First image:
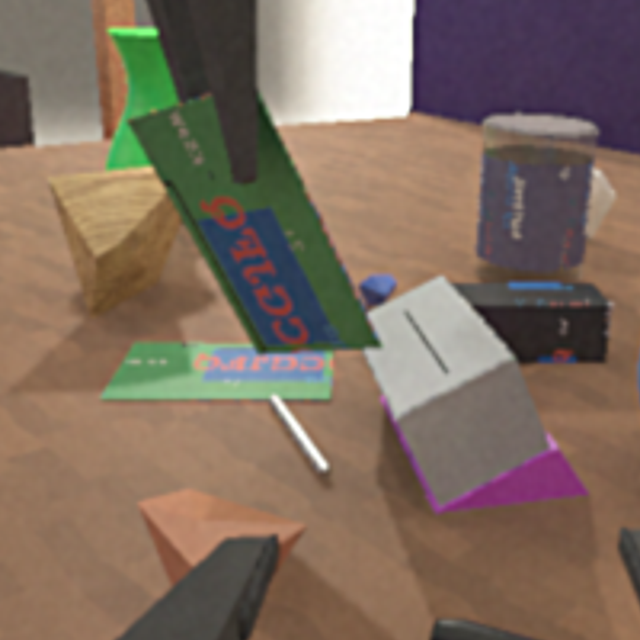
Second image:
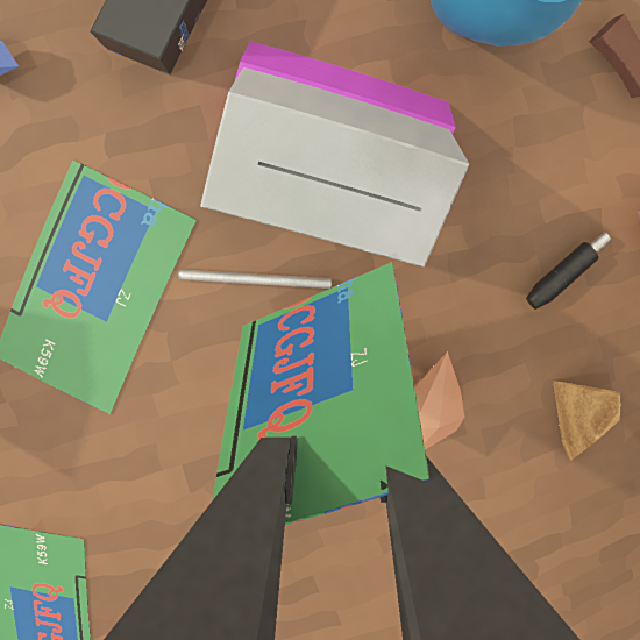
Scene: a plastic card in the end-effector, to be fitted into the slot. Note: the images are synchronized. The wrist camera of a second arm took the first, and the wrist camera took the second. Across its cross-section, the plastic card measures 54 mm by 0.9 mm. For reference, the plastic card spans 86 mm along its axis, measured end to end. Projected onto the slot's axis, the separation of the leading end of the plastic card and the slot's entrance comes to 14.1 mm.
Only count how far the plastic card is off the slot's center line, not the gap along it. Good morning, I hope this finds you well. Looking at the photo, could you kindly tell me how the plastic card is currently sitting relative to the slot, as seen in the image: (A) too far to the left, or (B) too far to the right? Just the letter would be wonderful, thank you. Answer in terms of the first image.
A
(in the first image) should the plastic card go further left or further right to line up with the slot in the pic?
further right
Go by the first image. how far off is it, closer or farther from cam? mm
closer, 2.0 mm
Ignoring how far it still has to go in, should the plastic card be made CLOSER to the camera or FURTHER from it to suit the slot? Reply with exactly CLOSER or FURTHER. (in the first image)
FURTHER
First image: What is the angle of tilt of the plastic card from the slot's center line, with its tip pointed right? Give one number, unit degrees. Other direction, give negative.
0
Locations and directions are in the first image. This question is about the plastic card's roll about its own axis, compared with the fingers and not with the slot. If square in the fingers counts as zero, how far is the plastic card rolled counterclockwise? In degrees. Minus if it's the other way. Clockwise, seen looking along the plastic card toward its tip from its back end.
26
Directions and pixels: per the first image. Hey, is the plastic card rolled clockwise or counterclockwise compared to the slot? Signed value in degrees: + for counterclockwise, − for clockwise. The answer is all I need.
44
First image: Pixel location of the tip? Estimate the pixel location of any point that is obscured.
[317, 351]
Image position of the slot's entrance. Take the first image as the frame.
[424, 339]
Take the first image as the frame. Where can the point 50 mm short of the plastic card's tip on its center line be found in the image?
[245, 214]
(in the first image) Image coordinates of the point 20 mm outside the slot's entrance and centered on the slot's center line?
[401, 288]
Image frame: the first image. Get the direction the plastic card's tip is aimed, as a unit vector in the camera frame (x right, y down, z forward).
[0.36, 0.83, 0.43]
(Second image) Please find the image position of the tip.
[315, 295]
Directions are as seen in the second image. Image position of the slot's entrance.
[341, 186]
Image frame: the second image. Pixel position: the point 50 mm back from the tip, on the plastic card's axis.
[312, 403]
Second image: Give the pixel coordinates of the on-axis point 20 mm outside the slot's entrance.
[342, 213]
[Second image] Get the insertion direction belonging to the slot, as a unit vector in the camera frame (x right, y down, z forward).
[-0.01, -0.53, 0.85]
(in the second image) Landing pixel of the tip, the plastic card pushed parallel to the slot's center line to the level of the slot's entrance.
[316, 273]
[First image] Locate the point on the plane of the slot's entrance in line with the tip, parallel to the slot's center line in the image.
[336, 386]
